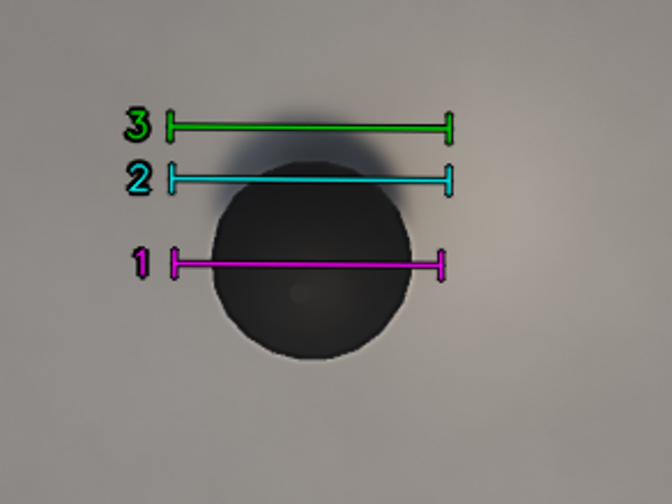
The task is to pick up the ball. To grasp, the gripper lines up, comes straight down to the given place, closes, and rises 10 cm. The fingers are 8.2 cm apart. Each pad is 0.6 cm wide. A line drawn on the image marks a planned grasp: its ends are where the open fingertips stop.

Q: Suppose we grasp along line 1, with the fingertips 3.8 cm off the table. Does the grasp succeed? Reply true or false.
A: true
